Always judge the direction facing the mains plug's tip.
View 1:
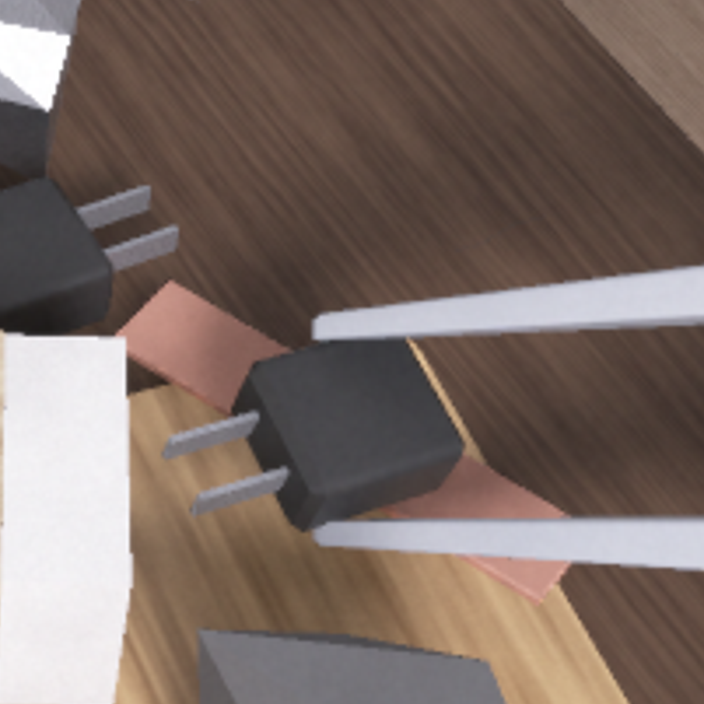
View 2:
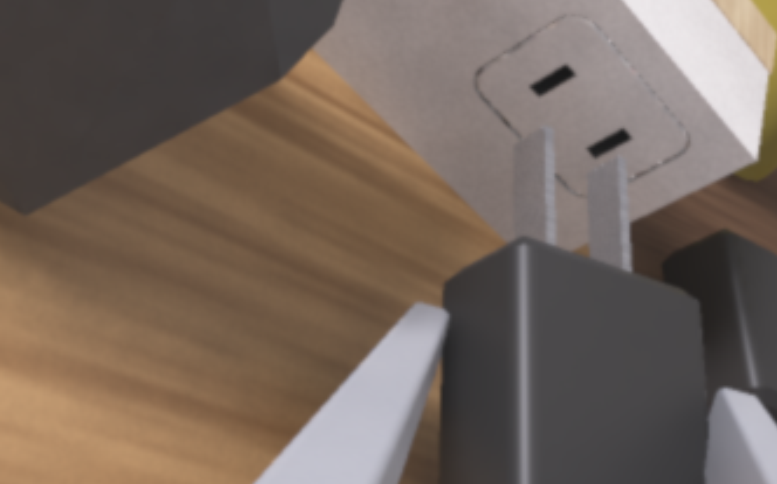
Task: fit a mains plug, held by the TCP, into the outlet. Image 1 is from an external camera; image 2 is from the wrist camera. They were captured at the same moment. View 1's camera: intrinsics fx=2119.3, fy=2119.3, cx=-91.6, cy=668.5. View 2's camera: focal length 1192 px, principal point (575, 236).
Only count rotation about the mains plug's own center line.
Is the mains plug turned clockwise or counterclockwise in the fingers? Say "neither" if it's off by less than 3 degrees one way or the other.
counterclockwise
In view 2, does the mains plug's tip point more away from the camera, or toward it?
away
